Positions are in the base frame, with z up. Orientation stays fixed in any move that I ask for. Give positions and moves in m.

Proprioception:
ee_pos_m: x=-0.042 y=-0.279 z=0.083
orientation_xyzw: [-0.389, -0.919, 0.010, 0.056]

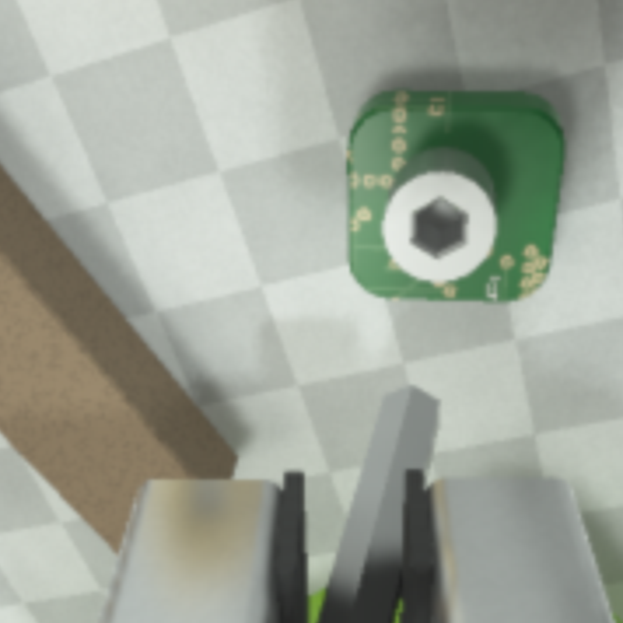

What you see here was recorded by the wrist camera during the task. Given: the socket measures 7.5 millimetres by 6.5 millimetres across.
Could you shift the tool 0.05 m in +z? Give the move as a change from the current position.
x=0.000 y=0.000 z=0.050
